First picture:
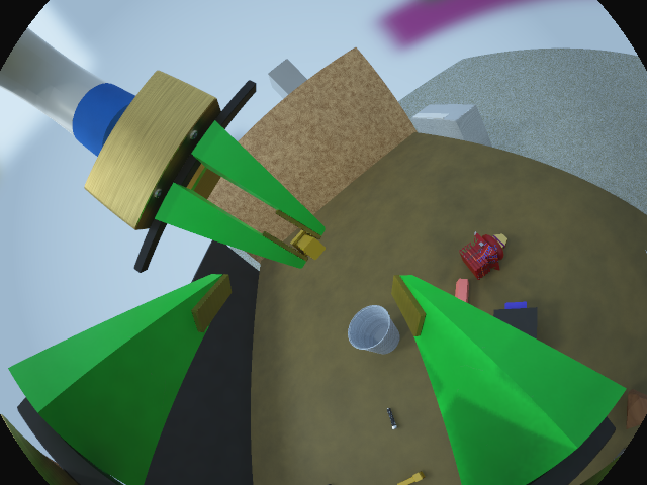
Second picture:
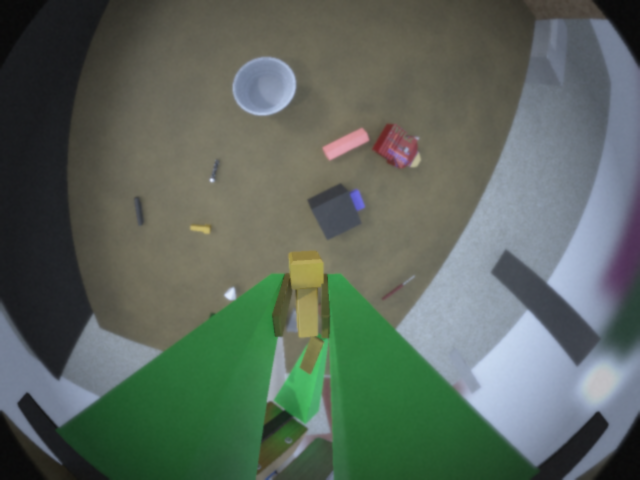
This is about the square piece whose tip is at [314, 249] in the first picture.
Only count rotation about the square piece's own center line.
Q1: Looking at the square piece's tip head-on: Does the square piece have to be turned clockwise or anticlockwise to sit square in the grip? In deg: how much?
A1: anticlockwise, 10.9 deg
